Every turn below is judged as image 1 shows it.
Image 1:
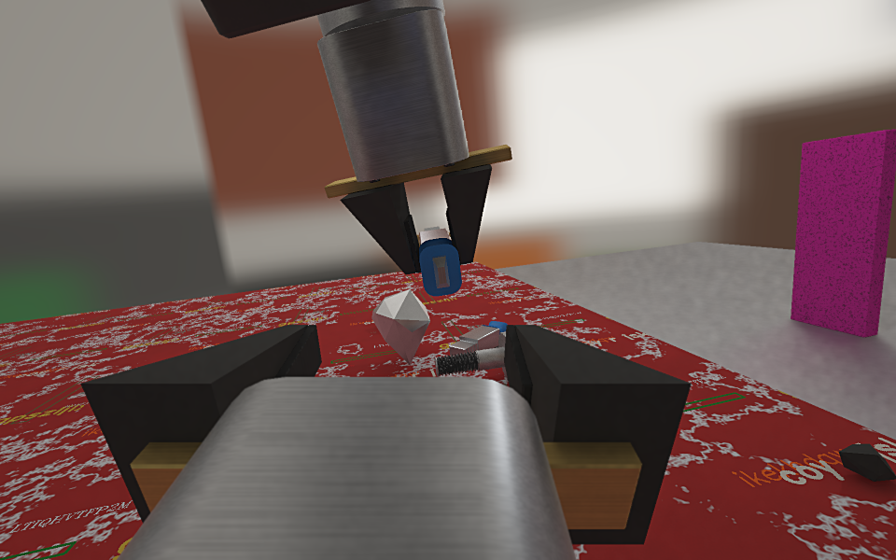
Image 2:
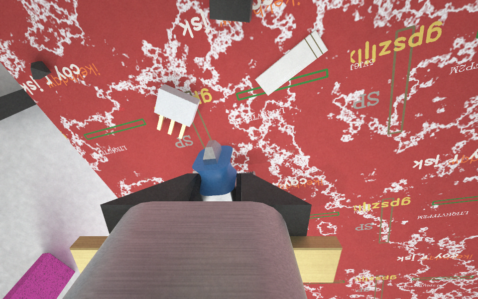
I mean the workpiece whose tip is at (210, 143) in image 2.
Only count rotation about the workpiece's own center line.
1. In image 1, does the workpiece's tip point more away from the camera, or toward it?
Toward

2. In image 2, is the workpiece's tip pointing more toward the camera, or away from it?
Toward

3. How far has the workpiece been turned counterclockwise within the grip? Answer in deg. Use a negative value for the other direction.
-4.4
